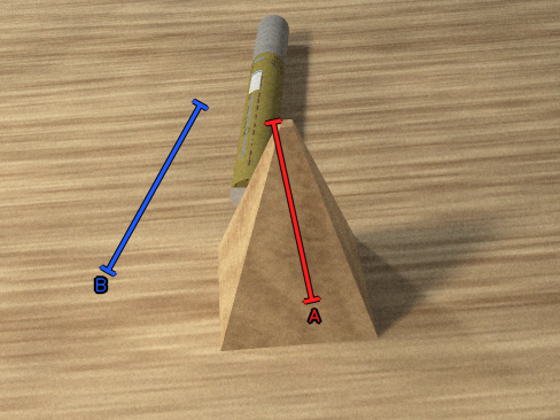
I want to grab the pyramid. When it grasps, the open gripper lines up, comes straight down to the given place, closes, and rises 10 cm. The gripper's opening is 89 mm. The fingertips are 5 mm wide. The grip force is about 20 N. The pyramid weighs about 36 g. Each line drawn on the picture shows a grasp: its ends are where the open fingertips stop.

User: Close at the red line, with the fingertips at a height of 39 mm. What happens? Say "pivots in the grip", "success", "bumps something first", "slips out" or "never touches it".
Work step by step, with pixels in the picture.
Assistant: Open fingertips: (273, 122) and (311, 300)
Way in: clear.
The fingers overlap it by 27 mm from their tips.
Width at the pads: 22 mm
Once gripped, the pads press on it about 20° from head-on.
Weight: about 36 g
Center of mass: (290, 250), 1 mm horizontally from the middle of where it's gripped
The pads can hold that.
Answer: success
